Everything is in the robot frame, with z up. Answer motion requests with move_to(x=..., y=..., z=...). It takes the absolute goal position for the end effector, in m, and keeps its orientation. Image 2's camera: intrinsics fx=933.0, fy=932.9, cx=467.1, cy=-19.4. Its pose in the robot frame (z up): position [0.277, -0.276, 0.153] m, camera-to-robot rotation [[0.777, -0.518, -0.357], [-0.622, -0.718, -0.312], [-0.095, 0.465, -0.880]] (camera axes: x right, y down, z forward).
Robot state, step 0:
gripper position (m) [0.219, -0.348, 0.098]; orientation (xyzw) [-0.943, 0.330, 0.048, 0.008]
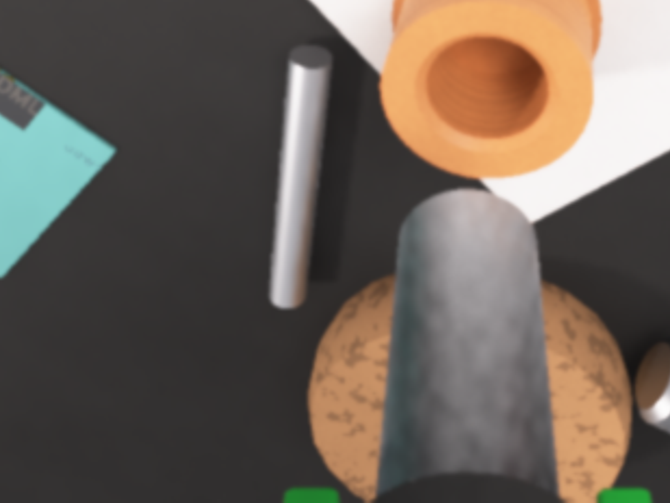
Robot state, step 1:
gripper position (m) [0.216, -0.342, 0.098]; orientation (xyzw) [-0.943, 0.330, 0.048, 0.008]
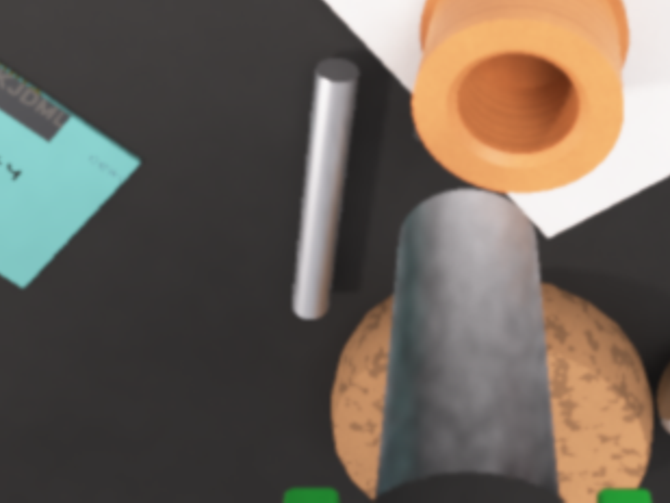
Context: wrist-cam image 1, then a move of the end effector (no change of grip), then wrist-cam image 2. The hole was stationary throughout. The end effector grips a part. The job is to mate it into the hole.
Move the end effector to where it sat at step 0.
move_to(x=0.219, y=-0.348, z=0.098)
